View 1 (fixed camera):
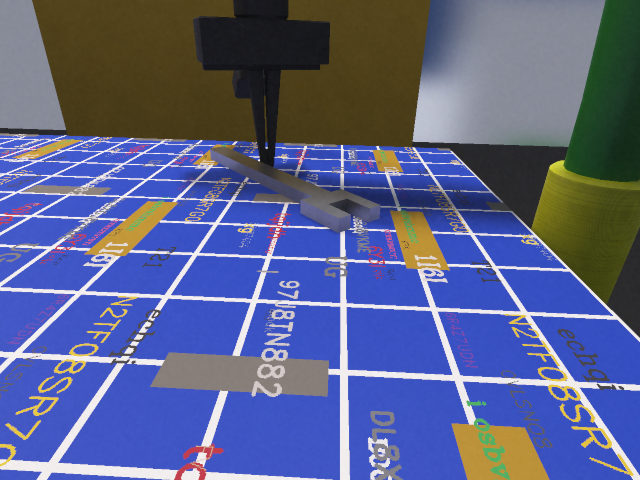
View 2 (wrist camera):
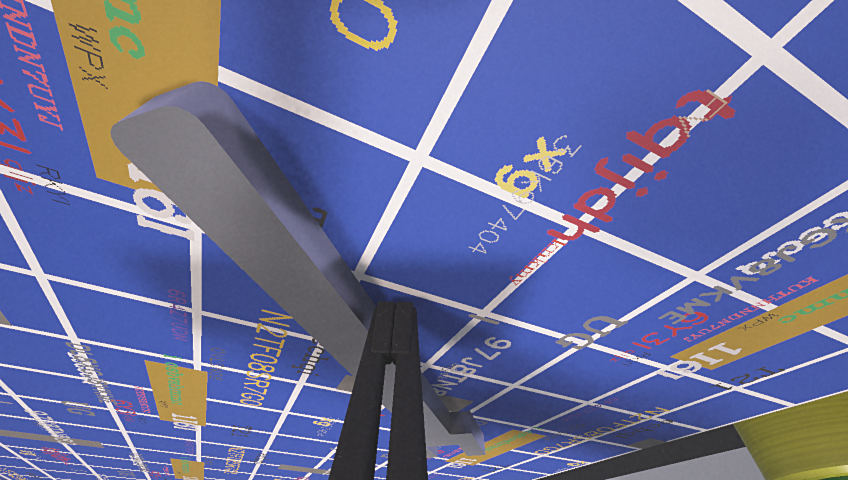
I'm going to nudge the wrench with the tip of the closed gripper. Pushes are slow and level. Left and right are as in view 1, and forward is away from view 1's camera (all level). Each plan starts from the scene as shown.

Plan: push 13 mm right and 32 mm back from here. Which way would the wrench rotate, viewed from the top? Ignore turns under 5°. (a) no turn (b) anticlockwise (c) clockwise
a

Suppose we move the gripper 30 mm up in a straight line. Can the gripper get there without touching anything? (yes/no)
yes

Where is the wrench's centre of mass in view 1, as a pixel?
(279, 181)

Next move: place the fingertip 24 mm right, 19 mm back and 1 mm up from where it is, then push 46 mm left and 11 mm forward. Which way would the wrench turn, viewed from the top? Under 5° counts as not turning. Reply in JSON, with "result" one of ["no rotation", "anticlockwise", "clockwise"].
{"result": "anticlockwise"}

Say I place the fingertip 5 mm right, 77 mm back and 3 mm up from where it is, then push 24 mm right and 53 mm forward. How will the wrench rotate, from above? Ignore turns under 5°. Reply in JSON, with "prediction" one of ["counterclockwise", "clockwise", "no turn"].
{"prediction": "no turn"}

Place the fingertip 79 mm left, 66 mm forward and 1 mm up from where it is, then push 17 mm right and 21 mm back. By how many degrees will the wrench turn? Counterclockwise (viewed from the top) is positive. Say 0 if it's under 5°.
0

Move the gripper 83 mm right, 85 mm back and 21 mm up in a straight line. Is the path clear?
Yes.

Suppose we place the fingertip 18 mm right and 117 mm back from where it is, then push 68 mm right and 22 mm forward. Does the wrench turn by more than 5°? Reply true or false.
true

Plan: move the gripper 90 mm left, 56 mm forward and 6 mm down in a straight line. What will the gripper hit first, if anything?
The wrench

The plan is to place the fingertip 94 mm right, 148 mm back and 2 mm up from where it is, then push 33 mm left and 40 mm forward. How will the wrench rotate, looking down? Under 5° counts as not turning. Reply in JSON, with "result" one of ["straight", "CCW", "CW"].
{"result": "straight"}

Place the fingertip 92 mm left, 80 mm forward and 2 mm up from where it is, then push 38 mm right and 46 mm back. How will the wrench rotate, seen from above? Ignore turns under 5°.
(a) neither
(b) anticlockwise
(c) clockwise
a

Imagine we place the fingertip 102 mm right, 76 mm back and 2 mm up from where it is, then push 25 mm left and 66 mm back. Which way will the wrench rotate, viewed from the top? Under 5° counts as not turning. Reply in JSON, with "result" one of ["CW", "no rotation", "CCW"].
{"result": "CW"}

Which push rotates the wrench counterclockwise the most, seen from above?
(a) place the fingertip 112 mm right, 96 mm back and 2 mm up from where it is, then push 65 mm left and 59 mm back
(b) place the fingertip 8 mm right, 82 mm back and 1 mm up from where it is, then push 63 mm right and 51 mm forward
(b)

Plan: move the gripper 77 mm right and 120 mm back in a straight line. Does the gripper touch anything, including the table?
Yes.

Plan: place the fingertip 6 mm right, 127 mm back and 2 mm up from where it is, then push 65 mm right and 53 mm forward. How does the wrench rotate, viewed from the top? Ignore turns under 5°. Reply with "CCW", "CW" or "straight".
CCW

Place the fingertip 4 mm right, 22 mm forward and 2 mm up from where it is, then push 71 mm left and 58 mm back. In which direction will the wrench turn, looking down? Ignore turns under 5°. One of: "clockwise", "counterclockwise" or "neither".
counterclockwise

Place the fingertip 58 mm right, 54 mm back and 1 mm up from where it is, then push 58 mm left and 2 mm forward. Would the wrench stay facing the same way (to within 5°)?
Yes

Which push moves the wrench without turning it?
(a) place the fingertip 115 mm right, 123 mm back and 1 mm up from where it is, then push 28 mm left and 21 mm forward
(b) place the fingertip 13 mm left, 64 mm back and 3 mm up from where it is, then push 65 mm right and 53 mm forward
(a)
